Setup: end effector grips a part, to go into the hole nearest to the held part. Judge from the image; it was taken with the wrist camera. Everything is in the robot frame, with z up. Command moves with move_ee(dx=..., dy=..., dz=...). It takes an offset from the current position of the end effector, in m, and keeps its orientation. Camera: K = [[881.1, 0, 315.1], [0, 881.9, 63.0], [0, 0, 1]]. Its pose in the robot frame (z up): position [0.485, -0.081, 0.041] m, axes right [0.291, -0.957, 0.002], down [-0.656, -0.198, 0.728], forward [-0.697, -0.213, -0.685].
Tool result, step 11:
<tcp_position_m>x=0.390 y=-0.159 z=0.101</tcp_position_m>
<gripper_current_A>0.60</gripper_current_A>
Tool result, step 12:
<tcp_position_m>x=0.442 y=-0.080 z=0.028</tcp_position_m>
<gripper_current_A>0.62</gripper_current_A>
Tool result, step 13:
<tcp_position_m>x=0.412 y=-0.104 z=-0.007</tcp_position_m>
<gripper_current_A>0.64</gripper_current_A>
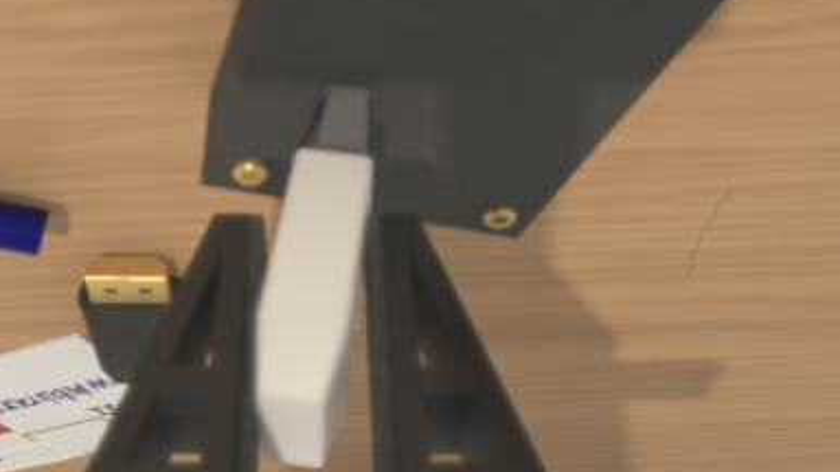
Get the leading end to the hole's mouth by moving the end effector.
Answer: move_ee(dx=-0.006, dy=0.001, dz=-0.002)
